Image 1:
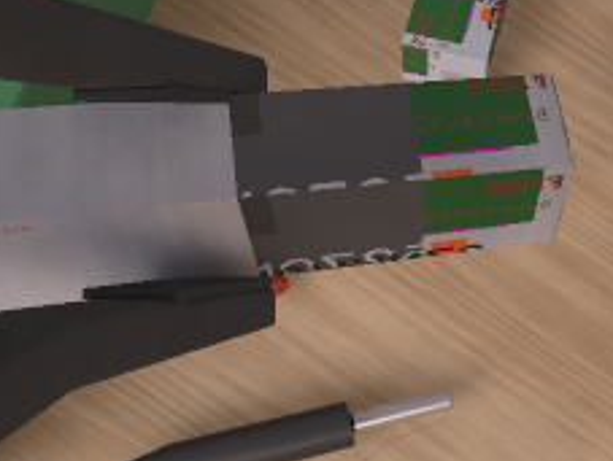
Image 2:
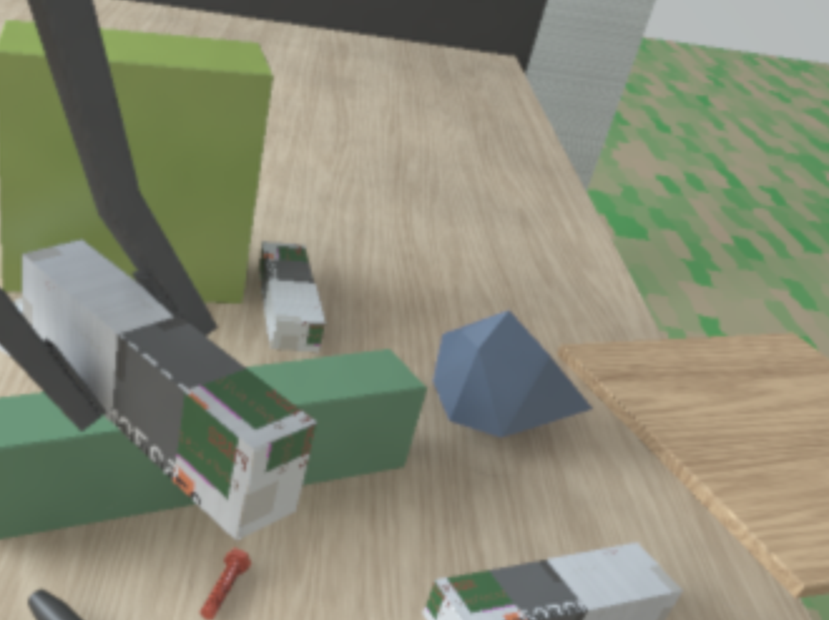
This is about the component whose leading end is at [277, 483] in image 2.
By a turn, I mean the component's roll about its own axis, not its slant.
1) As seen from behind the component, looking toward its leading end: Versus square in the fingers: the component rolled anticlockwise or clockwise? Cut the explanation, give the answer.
anticlockwise

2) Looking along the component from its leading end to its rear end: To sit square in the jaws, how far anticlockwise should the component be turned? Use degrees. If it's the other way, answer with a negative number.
31

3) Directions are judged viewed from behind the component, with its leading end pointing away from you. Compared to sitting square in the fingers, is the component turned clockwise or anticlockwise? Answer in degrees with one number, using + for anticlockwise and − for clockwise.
31

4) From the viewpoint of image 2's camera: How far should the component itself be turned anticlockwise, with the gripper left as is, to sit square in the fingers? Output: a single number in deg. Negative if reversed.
31
